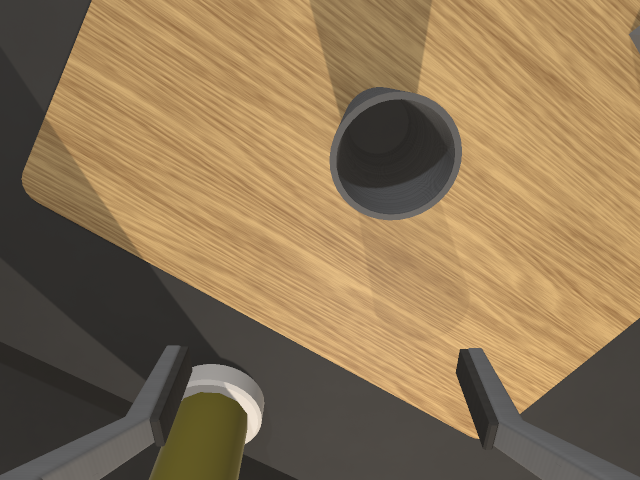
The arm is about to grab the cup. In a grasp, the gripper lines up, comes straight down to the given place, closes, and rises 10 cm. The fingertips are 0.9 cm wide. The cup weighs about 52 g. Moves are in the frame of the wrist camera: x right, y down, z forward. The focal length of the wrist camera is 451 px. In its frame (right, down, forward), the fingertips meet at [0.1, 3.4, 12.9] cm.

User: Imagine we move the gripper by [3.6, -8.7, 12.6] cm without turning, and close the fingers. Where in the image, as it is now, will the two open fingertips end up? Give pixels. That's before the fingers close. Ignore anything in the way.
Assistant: [317, 146] and [452, 146]

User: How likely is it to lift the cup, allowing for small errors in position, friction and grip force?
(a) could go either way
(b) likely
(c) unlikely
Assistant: b

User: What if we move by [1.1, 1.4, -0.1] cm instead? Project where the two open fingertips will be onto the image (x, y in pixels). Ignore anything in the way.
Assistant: [228, 409] and [497, 412]

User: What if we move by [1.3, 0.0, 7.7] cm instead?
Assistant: [267, 314] and [434, 315]

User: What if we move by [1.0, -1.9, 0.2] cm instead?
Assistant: [227, 290] and [489, 292]
